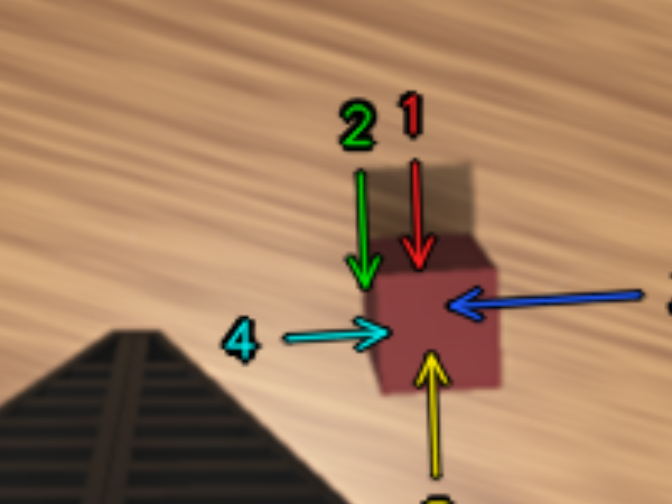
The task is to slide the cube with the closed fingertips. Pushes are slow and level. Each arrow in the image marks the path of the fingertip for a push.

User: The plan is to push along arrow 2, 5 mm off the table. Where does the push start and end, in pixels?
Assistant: From (360, 173) to (365, 285)

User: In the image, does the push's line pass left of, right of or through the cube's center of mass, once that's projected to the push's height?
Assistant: Left of it

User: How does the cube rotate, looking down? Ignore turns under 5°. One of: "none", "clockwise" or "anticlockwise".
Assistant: anticlockwise
